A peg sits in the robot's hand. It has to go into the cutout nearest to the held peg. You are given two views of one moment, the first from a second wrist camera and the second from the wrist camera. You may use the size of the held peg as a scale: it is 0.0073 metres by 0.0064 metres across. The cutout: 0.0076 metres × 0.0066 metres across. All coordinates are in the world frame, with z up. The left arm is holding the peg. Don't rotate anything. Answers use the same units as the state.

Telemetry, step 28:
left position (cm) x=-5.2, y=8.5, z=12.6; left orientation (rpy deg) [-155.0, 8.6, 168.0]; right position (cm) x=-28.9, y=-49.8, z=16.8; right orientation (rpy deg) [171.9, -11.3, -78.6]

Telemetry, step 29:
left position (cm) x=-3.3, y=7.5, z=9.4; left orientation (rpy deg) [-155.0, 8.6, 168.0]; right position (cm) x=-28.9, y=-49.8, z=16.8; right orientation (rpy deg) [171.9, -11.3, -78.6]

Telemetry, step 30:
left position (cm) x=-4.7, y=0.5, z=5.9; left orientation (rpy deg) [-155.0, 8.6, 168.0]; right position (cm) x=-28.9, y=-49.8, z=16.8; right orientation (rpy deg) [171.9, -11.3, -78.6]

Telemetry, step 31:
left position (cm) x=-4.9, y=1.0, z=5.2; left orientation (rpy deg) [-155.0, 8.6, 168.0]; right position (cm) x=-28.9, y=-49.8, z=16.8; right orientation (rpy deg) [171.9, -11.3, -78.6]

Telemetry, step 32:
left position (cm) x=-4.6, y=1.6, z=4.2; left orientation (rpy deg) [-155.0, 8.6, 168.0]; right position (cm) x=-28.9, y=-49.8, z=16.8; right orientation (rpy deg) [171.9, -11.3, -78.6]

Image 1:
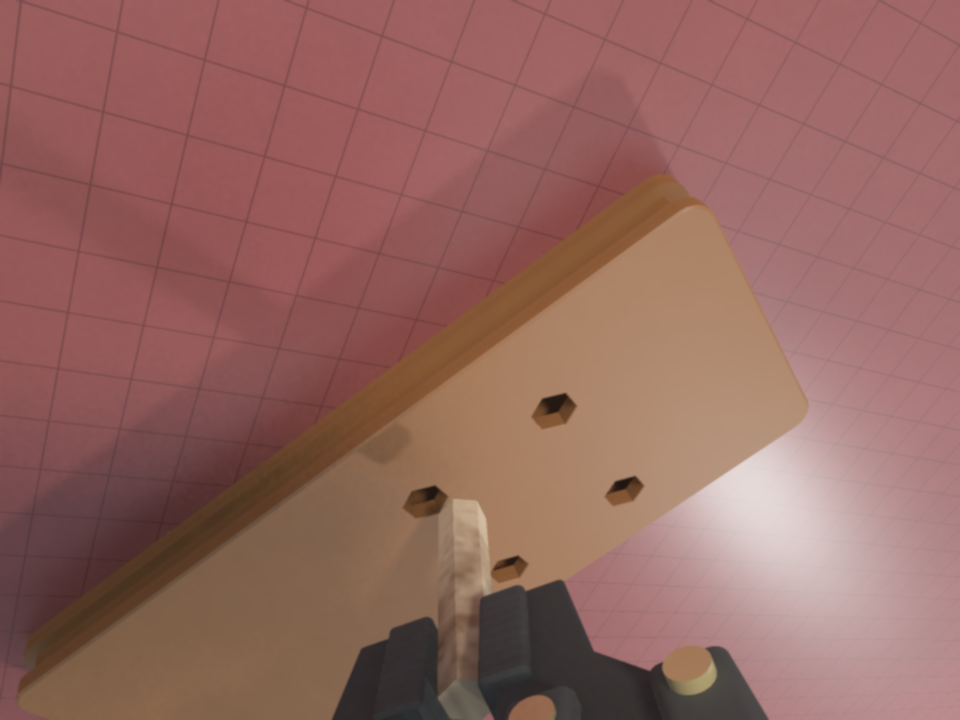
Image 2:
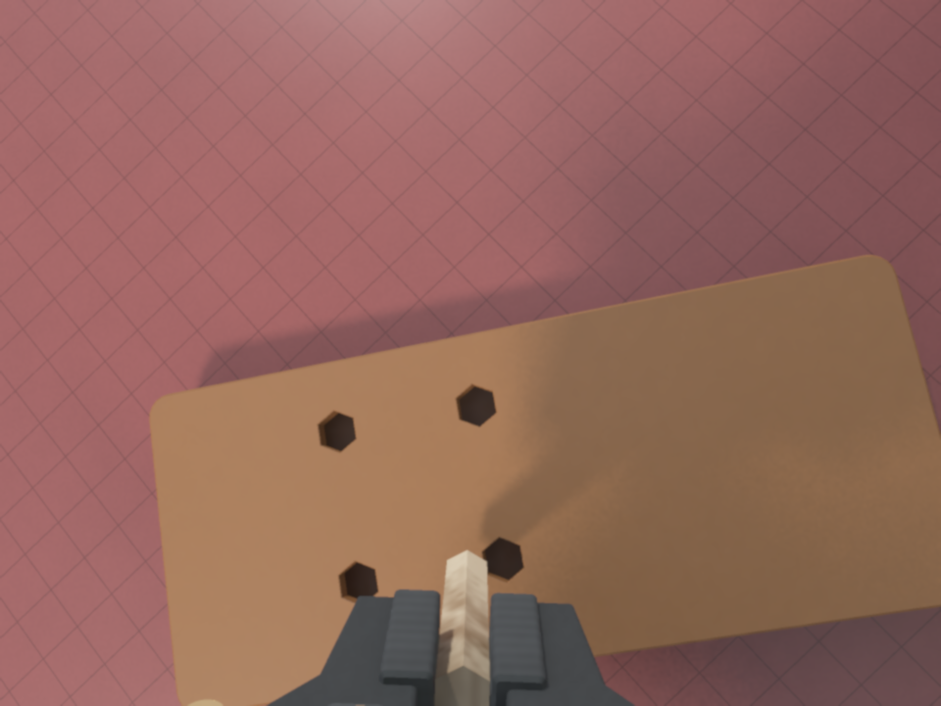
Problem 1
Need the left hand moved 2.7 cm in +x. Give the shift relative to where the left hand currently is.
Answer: x=2.7, y=0.0, z=0.0

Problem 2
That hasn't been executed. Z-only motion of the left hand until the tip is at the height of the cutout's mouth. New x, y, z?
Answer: x=-4.6, y=1.6, z=3.5

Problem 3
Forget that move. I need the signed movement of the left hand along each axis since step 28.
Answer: x=0.6, y=-6.9, z=-8.4

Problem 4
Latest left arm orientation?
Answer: [-155.0, 8.6, 168.0]
